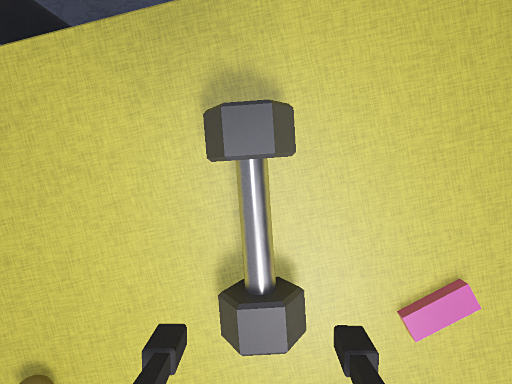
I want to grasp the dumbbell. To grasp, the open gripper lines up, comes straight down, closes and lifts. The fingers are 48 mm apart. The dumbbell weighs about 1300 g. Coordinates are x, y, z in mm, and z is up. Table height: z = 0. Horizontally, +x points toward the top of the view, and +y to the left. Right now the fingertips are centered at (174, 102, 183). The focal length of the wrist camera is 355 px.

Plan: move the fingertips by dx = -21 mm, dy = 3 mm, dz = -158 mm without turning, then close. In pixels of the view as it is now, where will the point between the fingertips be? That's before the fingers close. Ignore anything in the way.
(257, 260)

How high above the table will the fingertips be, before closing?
25 mm

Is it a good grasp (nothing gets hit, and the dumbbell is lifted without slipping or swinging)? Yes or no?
No

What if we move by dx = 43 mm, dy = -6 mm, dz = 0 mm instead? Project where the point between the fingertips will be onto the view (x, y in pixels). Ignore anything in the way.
(279, 205)
